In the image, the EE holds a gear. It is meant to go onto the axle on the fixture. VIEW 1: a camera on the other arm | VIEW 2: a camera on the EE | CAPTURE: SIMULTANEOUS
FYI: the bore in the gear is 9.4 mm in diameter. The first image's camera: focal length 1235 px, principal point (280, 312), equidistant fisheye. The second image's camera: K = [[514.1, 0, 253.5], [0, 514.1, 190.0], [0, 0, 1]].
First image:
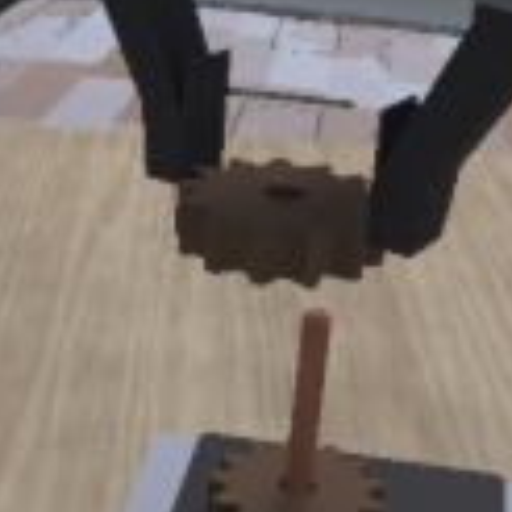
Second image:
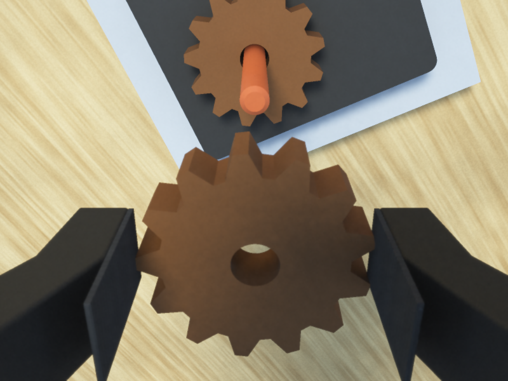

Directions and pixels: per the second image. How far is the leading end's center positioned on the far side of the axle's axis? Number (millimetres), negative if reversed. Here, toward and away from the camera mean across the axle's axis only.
21
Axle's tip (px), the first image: (317, 311)
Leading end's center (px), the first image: (279, 243)
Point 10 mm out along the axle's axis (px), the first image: (322, 273)
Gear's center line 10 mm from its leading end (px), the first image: (283, 199)
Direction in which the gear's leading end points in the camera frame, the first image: [-0.08, 0.90, 0.44]
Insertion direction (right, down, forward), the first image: [-0.09, 0.89, 0.44]
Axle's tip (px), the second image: (254, 101)
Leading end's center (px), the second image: (255, 234)
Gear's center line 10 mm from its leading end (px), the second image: (255, 260)
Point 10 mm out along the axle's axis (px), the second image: (254, 114)
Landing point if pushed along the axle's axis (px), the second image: (255, 184)
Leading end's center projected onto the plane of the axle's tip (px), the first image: (270, 344)
